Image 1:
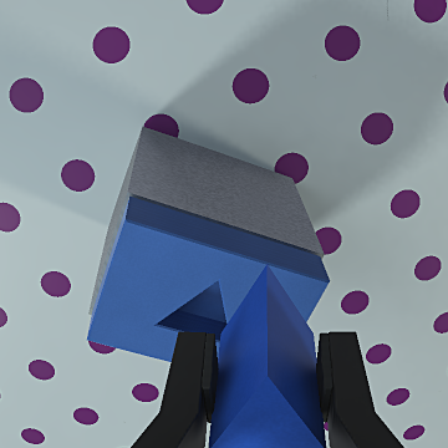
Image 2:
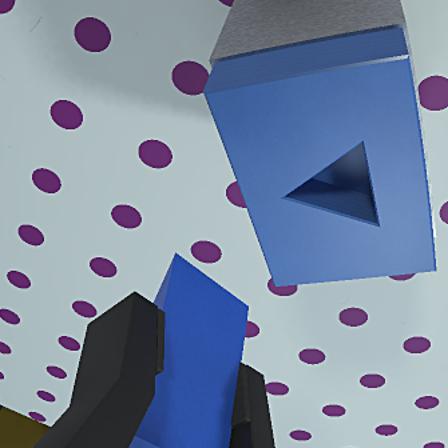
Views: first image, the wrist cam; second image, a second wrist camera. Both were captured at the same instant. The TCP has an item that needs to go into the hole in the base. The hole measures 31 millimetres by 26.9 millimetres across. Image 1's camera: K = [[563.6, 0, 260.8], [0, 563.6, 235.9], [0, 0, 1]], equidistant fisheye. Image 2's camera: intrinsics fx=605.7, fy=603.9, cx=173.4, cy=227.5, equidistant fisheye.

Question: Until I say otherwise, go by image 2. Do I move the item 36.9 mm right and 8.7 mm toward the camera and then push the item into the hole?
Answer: No. Tilt the item's back end 3° left and 7° toward the camera, pivoting on its tip. Twist it 23° clockwise, as seen from its back end. Then make that move, and push it straight in.
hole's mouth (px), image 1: [201, 317]
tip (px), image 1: [267, 311]
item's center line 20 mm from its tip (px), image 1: [267, 353]
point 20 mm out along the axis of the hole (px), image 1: [203, 352]
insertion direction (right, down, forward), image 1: [-0.12, -0.49, 0.86]
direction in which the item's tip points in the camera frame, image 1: [0.01, -0.44, 0.90]
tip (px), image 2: [191, 290]
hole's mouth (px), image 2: [341, 190]
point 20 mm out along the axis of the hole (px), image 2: [339, 235]
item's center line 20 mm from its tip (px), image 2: [178, 356]
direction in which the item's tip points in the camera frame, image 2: [0.18, -0.76, 0.62]
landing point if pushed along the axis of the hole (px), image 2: [219, 192]
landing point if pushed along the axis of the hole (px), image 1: [252, 241]
